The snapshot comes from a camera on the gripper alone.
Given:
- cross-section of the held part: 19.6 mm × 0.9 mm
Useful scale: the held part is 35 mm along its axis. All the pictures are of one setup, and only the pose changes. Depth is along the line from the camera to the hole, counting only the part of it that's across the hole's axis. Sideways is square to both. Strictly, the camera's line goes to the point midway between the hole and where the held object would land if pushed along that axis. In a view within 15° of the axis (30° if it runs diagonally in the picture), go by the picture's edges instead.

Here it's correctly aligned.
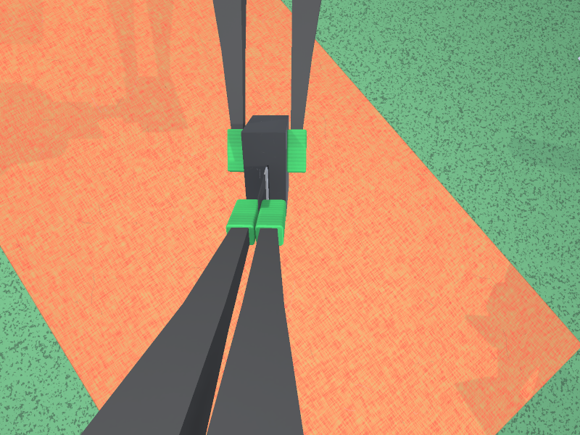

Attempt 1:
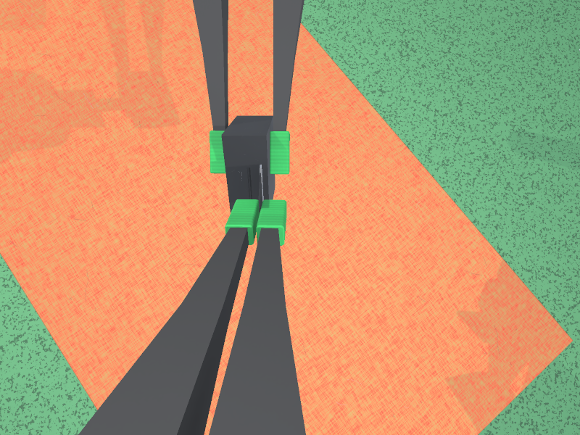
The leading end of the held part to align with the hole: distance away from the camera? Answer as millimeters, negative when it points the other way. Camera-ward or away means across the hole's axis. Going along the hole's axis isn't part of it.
4.3
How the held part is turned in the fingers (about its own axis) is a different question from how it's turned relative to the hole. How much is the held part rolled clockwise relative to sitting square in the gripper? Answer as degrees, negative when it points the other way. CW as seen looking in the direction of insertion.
0
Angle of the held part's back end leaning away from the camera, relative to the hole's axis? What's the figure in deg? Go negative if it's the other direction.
0
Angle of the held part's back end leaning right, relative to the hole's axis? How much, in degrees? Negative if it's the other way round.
6

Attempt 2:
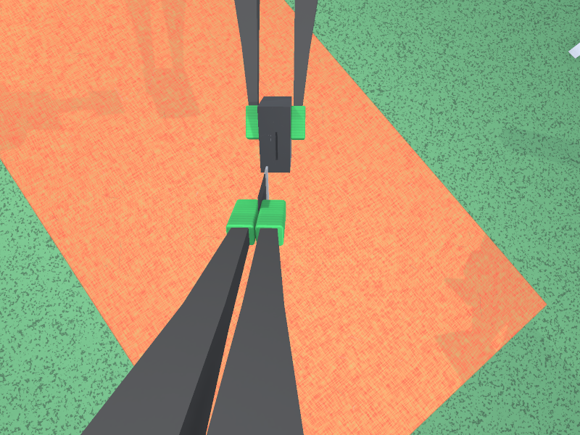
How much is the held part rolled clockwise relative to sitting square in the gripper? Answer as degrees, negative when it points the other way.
0
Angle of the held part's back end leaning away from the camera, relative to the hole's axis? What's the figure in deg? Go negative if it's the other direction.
0
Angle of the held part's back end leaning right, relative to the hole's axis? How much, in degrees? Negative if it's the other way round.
0

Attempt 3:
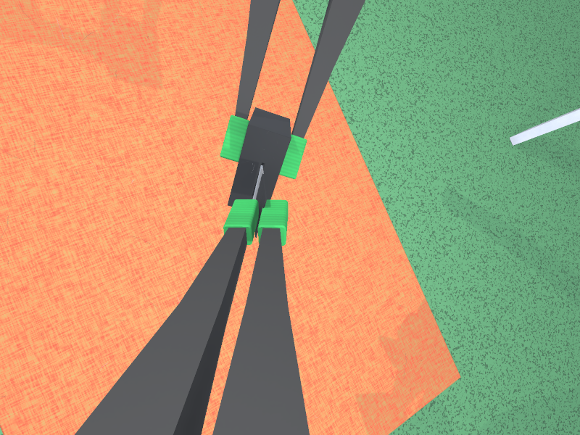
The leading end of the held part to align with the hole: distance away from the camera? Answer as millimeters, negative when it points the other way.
0.0
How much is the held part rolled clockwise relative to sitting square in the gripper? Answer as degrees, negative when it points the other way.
16
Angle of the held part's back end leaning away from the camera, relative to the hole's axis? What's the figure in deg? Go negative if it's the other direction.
1
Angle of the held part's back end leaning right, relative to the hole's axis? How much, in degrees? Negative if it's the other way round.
7

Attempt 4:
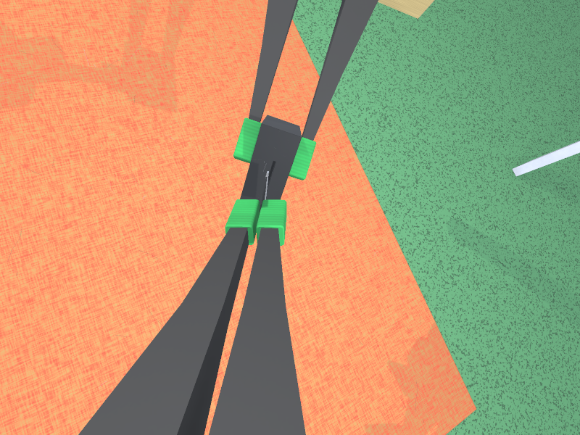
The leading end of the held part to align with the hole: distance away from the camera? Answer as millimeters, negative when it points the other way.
-3.1
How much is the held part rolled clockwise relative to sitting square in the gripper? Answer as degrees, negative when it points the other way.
7
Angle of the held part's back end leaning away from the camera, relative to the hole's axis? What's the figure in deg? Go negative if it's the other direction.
0
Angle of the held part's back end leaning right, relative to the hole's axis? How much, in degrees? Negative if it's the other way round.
0

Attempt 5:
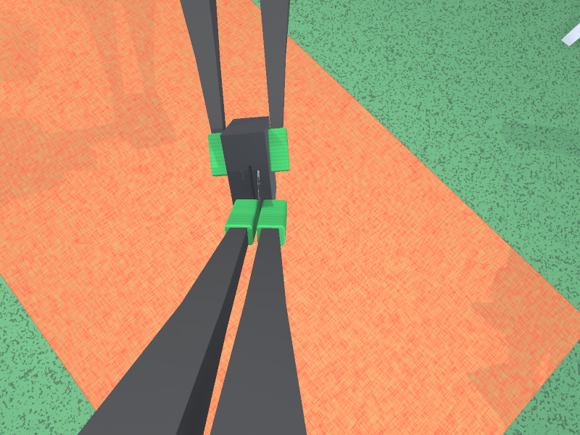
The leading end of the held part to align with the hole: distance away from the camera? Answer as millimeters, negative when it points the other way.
-0.5
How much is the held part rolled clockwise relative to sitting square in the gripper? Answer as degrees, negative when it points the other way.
0
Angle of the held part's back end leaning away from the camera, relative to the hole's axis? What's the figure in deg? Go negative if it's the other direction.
-5
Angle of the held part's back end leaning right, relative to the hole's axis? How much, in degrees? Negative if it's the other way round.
5

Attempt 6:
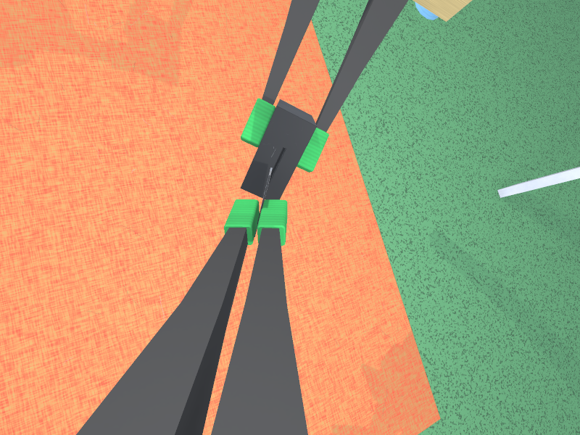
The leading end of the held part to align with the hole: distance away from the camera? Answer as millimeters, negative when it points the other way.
-10.2
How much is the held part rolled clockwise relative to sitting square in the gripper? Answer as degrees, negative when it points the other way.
15
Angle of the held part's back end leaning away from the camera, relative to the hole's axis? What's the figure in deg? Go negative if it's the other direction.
4
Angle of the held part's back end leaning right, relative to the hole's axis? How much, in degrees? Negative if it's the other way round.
-1

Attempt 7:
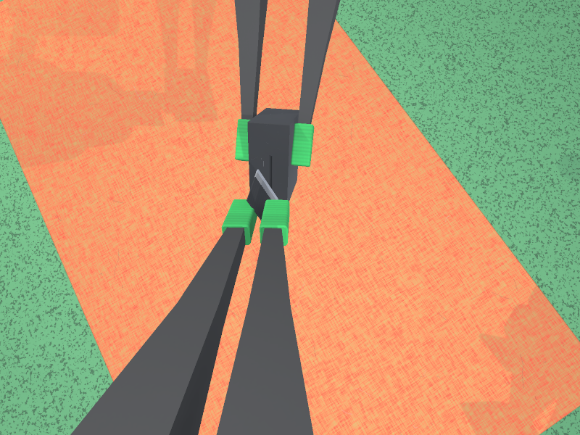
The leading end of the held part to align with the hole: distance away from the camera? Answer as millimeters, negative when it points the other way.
-1.8
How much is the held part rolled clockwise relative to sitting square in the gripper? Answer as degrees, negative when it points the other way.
-31
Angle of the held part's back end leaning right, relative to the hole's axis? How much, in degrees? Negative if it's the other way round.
7
